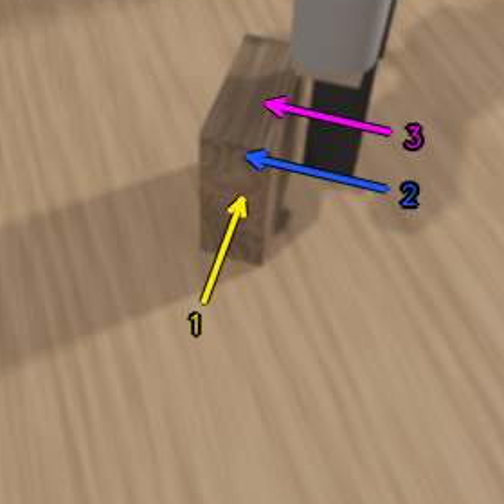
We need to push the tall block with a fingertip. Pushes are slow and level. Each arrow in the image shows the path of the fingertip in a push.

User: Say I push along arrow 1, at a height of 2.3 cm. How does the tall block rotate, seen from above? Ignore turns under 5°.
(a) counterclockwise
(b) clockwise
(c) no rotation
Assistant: c
